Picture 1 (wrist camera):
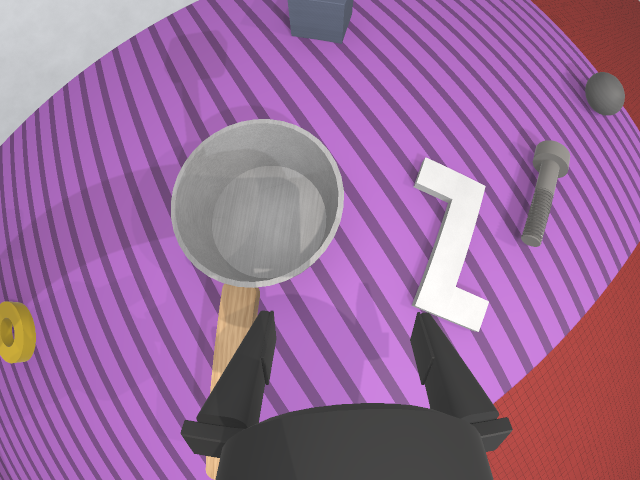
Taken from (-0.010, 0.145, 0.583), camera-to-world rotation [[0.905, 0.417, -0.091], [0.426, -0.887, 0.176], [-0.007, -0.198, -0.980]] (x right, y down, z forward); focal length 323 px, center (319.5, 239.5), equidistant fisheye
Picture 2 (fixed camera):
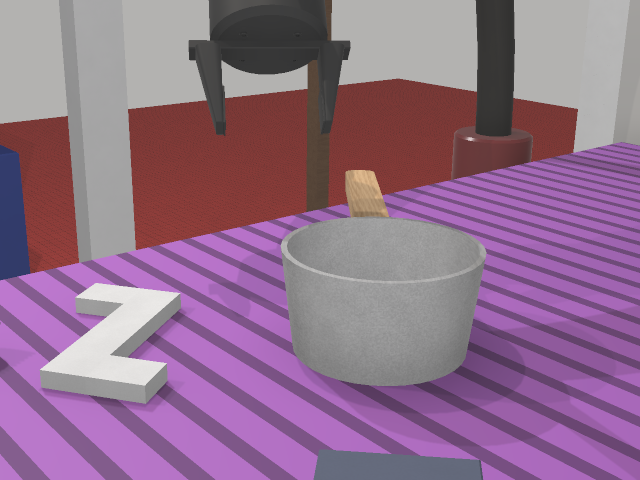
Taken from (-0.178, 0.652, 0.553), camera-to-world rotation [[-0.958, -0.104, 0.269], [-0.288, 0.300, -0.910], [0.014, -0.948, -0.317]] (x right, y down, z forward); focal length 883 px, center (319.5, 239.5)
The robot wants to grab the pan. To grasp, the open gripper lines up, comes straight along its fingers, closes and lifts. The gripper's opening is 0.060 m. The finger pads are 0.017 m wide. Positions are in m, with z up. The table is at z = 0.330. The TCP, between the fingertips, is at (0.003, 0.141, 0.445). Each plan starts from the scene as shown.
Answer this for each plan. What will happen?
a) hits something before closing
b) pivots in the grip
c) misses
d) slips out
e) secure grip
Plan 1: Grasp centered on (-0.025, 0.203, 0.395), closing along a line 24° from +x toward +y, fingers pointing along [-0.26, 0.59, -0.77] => d
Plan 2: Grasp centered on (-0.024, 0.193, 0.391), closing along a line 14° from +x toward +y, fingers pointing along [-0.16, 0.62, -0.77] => b
